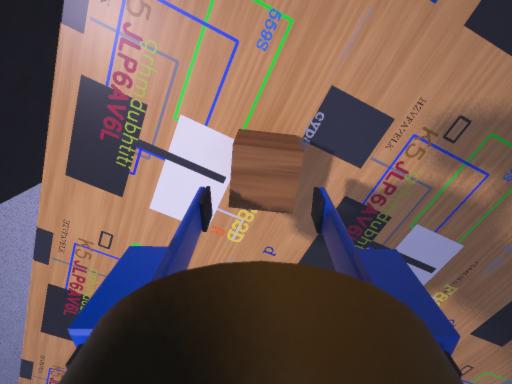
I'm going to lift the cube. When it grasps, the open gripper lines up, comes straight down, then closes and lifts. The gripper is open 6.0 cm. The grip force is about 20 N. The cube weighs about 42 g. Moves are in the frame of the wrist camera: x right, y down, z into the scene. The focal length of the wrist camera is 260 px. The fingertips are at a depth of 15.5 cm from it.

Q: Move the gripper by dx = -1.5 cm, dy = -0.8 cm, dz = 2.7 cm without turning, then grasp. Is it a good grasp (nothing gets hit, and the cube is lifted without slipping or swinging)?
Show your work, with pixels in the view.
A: Open fingertips: (197, 188) and (282, 188)
Their height above the table: 2.1 cm
Way in: a finger hits the cube at (288, 188).
Answer: No.

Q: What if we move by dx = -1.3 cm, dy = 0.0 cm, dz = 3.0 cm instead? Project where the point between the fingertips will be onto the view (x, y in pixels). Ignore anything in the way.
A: (242, 199)
